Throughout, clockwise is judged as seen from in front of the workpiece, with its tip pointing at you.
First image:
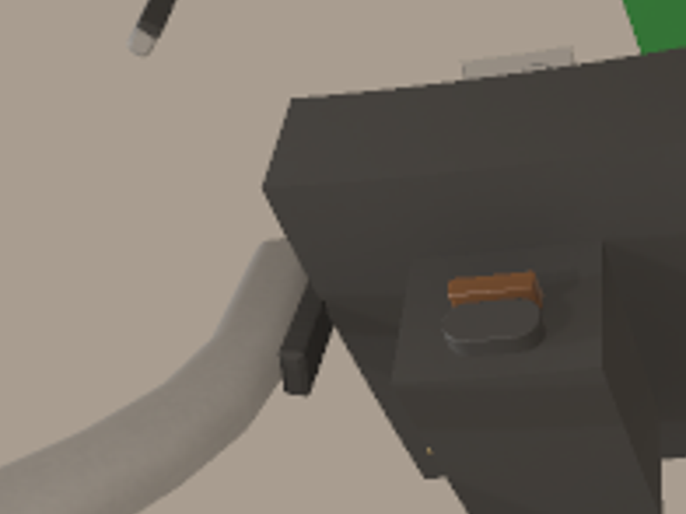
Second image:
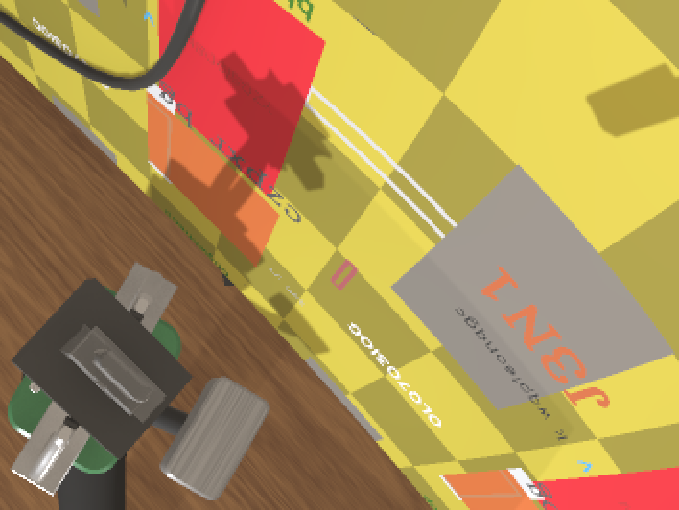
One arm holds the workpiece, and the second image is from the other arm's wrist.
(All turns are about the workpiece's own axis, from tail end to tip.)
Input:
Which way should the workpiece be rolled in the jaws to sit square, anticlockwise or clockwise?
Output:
Anticlockwise
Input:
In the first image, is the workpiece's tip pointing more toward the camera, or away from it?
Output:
Away
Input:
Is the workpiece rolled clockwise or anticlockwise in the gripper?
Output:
Clockwise
